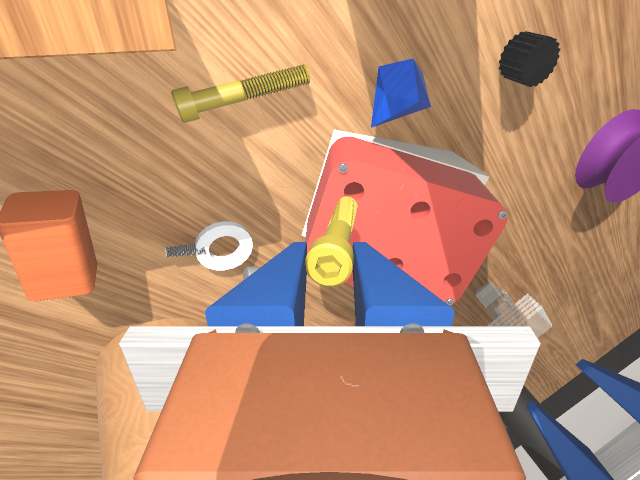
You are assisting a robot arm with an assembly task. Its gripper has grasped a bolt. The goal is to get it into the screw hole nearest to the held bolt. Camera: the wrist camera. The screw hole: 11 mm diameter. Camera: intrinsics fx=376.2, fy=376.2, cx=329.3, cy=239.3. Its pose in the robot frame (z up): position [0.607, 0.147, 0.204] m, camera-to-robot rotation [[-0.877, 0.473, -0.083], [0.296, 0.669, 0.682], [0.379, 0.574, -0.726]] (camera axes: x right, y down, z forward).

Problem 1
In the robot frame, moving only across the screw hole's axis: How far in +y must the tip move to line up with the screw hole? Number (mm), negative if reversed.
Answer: 3

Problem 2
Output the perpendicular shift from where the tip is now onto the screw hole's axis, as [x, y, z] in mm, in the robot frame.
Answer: [-3.2, 3.4, 2.0]

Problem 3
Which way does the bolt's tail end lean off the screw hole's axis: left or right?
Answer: Left

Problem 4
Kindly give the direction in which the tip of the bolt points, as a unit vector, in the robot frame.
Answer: [-0.37, 0.42, -0.83]

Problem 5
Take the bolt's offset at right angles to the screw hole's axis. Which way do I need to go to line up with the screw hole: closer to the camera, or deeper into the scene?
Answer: Deeper into the scene.

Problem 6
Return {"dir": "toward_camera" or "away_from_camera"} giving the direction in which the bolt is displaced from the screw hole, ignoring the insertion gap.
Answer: {"dir": "toward_camera"}

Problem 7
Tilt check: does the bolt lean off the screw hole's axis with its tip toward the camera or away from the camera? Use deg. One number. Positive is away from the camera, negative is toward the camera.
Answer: 10

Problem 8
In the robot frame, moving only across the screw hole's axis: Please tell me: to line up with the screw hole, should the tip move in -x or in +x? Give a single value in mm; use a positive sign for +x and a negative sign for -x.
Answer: -3

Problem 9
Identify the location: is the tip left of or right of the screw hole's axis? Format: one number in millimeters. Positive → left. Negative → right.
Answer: 4
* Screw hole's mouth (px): (354, 191)
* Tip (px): (347, 205)
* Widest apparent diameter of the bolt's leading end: 20 px
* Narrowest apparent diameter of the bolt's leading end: 19 px
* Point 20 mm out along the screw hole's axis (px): (356, 208)
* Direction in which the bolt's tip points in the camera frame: [0.13, -0.37, 0.92]
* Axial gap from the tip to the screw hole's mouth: 22 mm
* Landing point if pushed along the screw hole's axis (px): (345, 187)
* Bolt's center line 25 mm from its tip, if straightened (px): (349, 231)
